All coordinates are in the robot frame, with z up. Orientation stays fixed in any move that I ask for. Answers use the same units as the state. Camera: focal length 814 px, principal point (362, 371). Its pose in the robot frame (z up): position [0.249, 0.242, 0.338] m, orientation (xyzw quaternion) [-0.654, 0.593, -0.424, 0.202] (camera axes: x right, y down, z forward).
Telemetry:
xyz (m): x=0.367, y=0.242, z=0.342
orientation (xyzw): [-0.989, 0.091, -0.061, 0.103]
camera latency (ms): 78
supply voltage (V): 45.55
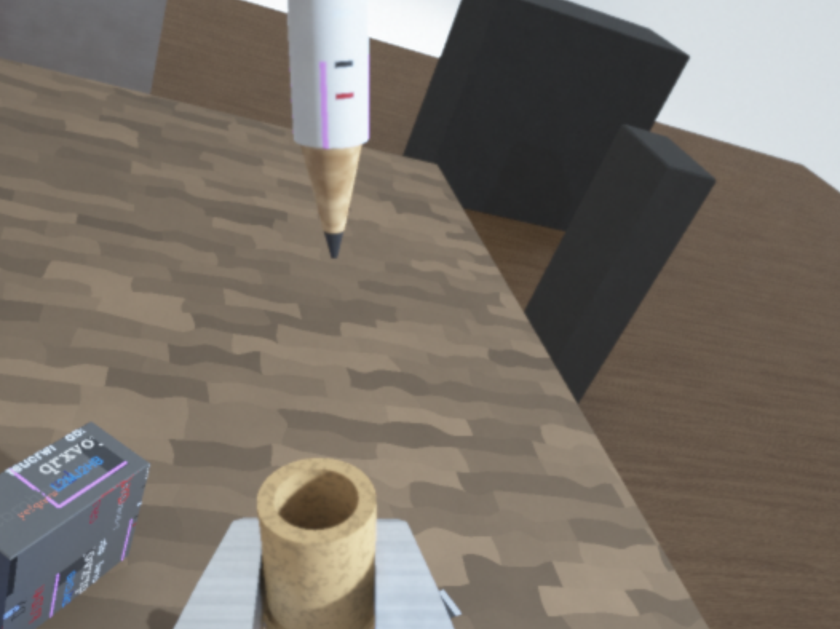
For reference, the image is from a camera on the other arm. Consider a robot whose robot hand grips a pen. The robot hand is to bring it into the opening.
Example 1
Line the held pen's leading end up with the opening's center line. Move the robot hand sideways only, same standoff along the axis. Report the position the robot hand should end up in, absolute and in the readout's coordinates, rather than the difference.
x=0.341, y=0.246, z=0.341
